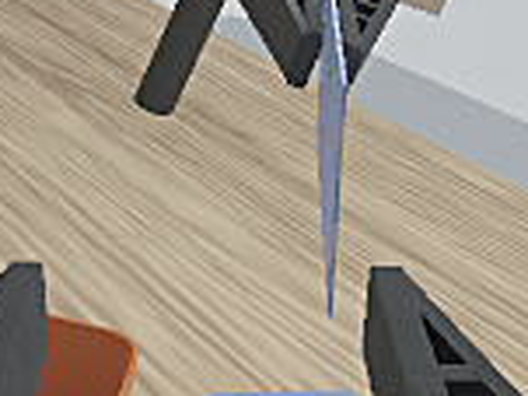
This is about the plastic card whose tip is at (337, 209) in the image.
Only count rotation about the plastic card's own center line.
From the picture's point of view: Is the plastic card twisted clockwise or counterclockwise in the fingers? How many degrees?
Counterclockwise, 19°

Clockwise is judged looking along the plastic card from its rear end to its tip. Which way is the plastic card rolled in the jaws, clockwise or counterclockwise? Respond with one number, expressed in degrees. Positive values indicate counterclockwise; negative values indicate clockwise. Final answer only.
-19

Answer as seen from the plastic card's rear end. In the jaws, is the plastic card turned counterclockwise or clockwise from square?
Clockwise
